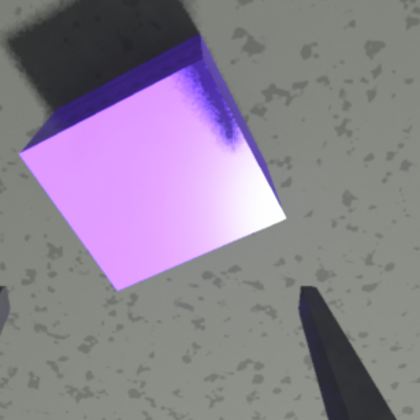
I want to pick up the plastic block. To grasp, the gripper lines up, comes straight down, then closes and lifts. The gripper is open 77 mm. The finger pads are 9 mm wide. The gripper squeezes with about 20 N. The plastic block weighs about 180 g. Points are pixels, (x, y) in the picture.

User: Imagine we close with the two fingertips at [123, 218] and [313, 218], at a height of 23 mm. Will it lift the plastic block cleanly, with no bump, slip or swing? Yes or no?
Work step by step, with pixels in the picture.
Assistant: Way in: a finger hits the plastic block at [115, 259].
Answer: No
